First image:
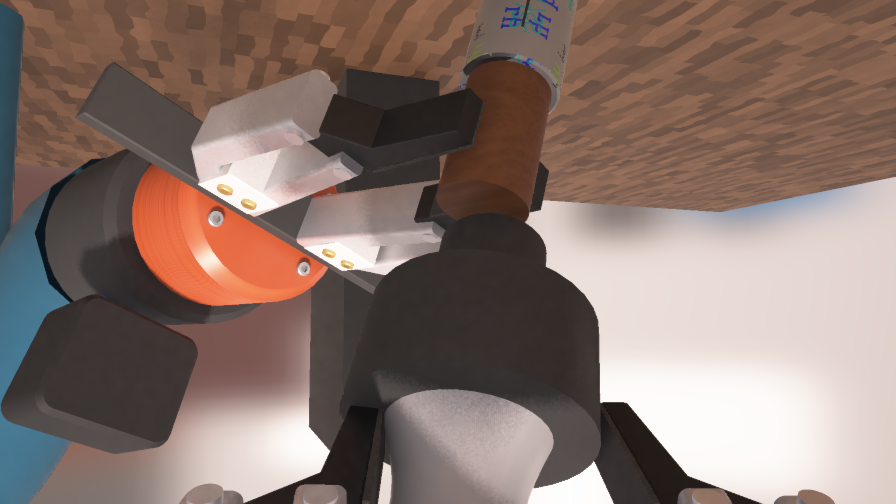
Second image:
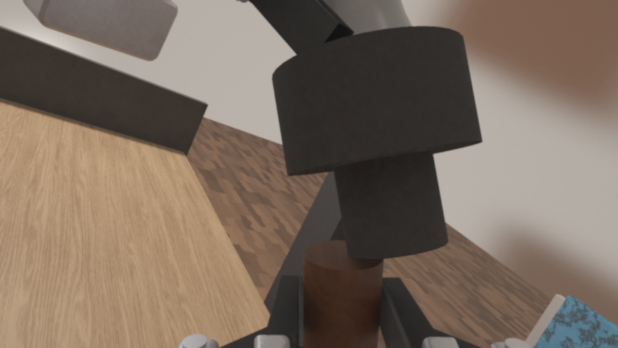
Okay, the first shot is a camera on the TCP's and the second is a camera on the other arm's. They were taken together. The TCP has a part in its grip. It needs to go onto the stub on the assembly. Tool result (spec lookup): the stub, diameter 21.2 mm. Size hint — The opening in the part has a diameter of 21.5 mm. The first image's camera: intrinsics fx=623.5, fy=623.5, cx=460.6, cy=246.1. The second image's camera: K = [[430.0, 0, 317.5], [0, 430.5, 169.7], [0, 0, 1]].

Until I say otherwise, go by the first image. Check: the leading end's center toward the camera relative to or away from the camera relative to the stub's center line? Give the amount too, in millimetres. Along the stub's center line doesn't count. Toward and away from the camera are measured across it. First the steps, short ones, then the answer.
The first image: leading end at (493, 251), stub at (482, 206)
The second image: leading end at (397, 248), stub at (343, 254)
Let g be the gap along the axis, d the offset away from the first image's camera, and s the offset to the right in the first image
s ≈ 4.7 mm
In the first image it looks 9.8 mm out along the axis: 0.87 g + 0.49 d - 0.01 s = 9.8
In the second image it looks 13.5 mm across the axis (right is positive): 0.82 d + 0.58 s = 13.5
Solving: g = 3.9 mm, d = 13.1 mm
Answer: 13.1 mm away
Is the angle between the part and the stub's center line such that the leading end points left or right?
left
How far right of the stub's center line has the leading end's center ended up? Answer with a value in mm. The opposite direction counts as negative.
+4.7
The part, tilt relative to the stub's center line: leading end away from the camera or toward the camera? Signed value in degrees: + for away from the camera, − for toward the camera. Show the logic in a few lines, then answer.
If it were straight, the part would be seen about 64° from end-on
It's seen about 47° from end-on
Its rear end leans 64 - 47 = 17° toward the camera, so its leading end points away from the camera
Answer: +17
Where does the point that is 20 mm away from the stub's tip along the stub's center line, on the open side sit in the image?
(463, 287)
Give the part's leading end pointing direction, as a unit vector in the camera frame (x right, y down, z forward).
[0.14, -0.72, 0.68]
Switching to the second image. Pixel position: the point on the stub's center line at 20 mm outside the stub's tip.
(347, 180)
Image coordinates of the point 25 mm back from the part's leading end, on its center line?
(380, 151)
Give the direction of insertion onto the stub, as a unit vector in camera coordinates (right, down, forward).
[-0.04, 0.98, 0.18]
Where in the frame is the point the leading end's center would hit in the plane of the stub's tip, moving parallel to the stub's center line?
(396, 262)
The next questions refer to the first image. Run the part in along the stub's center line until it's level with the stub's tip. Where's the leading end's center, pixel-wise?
(496, 237)
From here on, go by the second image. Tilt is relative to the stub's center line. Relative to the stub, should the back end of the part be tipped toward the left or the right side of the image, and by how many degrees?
Toward the right side, 13 degrees
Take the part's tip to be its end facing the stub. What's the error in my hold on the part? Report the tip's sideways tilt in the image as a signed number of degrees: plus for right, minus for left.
13°
